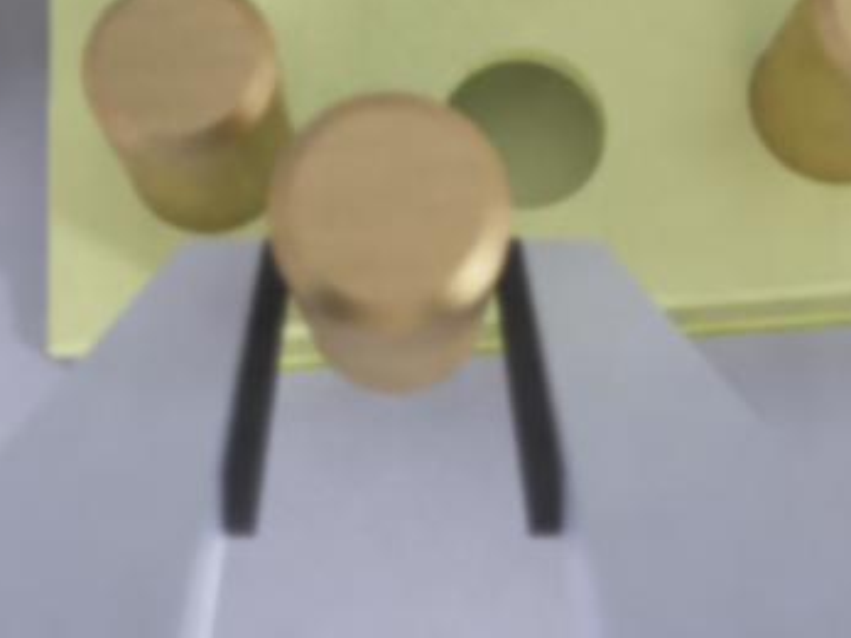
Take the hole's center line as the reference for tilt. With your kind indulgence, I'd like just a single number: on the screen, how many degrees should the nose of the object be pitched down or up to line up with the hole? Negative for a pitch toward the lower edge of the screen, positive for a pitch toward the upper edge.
-1.9°
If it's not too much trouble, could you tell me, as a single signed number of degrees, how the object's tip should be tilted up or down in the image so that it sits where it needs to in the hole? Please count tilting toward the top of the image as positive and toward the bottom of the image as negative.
-1.9°
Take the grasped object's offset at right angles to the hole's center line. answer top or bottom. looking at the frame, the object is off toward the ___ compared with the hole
bottom
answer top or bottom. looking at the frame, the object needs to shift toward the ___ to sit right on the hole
top
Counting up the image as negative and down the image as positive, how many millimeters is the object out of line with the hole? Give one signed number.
+19 mm
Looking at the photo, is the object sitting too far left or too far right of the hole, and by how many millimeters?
Too far left, 13 mm
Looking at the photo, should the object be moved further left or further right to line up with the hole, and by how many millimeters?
Further right, 13 mm
